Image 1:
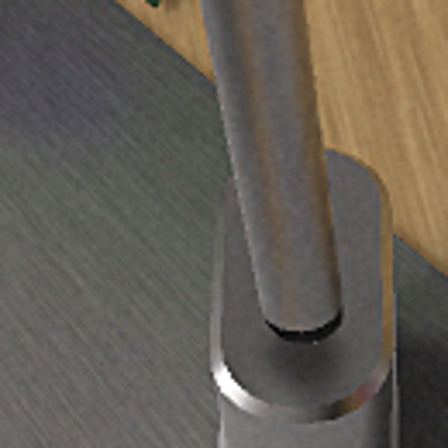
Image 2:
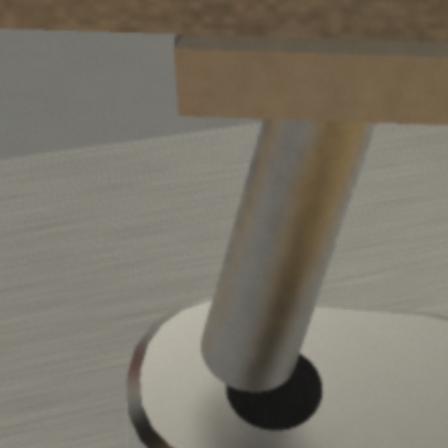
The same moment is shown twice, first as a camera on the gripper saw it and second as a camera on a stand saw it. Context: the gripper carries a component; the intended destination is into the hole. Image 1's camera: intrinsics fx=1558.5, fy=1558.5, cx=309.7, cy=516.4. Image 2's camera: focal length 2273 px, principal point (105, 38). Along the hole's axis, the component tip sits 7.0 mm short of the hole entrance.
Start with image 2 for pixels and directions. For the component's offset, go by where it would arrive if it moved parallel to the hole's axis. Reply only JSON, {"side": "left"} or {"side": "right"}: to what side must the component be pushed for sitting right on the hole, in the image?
{"side": "right"}
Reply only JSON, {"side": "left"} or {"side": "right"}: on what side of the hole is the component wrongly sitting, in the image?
{"side": "left"}
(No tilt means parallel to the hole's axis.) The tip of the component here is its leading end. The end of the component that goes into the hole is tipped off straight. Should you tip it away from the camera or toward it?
away
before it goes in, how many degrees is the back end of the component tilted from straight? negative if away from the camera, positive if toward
-4°
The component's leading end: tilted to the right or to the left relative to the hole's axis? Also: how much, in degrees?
left, 8°
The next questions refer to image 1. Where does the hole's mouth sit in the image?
(304, 308)
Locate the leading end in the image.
(301, 299)
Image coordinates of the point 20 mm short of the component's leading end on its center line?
(282, 184)
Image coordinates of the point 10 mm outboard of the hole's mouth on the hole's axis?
(301, 265)
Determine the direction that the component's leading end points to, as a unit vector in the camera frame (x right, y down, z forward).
[0.10, 0.53, 0.84]
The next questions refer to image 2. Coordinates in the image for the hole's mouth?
(274, 387)
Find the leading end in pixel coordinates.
(248, 350)
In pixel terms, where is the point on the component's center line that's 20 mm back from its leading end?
(284, 234)
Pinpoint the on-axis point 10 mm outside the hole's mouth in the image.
(278, 338)
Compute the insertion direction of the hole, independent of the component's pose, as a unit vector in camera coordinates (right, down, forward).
[0.01, 0.64, 0.77]
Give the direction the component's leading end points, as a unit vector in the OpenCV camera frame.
[-0.13, 0.67, 0.73]
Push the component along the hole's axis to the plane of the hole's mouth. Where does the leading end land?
(246, 385)
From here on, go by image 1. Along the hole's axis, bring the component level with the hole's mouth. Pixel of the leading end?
(304, 328)
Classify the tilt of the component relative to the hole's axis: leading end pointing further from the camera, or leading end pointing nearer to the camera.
nearer
